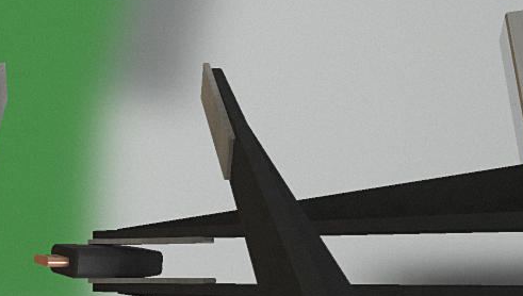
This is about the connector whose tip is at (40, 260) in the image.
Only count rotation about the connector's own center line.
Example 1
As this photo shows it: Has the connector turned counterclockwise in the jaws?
No
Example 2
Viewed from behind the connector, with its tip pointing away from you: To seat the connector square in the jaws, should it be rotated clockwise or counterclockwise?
Clockwise
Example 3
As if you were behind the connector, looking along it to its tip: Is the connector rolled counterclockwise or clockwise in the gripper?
Counterclockwise
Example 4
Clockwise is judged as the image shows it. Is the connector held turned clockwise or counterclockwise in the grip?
Clockwise
